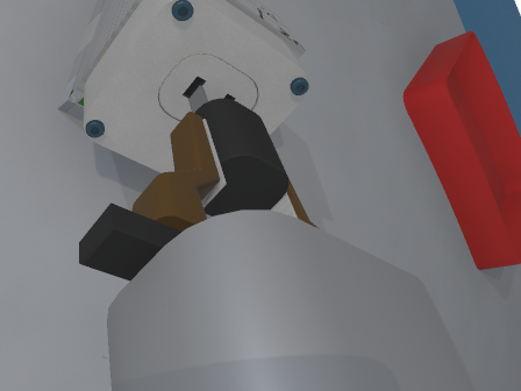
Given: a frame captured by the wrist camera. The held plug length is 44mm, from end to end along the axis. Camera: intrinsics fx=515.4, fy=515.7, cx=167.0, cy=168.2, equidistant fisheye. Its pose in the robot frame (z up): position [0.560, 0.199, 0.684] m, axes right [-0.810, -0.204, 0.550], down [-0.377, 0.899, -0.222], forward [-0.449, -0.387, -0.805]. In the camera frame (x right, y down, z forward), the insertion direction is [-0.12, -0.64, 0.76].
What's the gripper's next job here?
It's lined up and straight, so push it straight in.

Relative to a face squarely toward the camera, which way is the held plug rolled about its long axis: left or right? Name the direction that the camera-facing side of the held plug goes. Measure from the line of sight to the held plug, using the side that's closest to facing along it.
Left

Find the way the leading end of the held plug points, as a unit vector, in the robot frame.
[0.00, -0.84, -0.54]

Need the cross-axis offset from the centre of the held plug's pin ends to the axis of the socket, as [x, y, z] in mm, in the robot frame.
[0.1, 0.0, 0.0]
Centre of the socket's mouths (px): [209, 96]
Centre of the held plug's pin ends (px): [211, 101]
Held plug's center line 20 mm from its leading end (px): [223, 137]
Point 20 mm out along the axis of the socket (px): [221, 132]
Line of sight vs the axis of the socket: 34°
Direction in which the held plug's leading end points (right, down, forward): [-0.12, -0.64, 0.76]
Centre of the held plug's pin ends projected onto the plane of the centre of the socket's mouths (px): [209, 96]
